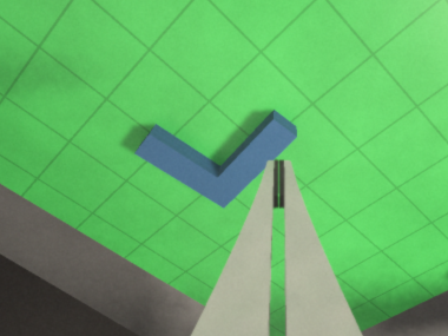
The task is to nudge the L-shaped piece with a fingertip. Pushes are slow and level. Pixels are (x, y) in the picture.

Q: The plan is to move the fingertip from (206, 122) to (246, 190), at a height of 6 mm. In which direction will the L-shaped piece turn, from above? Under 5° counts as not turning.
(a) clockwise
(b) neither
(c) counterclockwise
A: a
